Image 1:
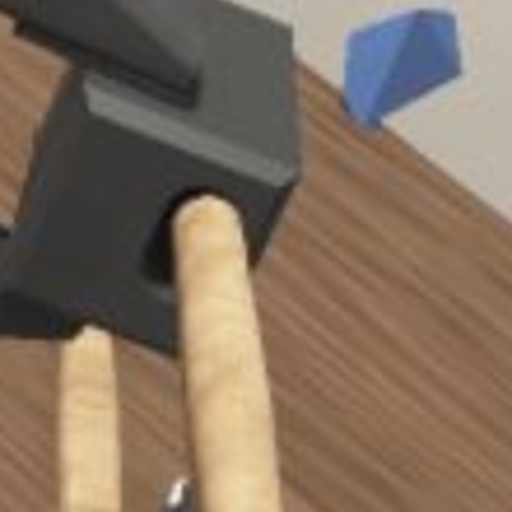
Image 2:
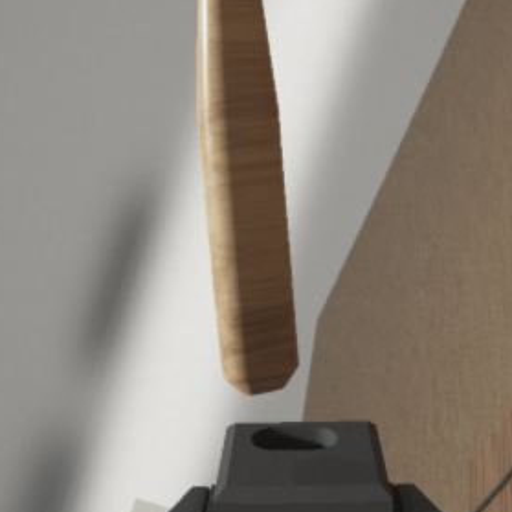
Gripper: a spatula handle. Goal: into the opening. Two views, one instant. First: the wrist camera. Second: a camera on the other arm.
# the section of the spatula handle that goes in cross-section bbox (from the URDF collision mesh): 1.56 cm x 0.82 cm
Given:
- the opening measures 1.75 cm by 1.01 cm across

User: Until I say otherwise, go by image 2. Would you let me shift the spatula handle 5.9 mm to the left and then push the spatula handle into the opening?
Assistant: No. That move goes the wrong way. Tilt the spatula handle's back end 3.5° to the right and 2.8° toward the viewer, pivoting on its leading end. Roll it 24.1° clockwise, as seen from its back end. Move the spatula handle 5.9 mm to the right. Then slide it straight in.
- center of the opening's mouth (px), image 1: [189, 245]
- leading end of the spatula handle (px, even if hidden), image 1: [206, 244]
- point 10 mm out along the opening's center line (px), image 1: [186, 279]
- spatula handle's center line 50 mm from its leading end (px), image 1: [229, 440]
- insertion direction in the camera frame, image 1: [-0.01, -0.22, 0.98]
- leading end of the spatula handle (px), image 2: [262, 388]
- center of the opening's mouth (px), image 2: [293, 438]
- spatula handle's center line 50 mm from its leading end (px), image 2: [240, 132]
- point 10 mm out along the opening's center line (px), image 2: [293, 393]
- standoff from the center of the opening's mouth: 11.0 mm
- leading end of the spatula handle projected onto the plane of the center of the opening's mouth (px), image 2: [264, 438]
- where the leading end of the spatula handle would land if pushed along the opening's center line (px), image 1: [208, 208]
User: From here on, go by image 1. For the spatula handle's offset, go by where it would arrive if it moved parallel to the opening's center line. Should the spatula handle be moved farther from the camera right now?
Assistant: Yes
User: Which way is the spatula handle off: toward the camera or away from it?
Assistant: Toward the camera, 5.5 mm.
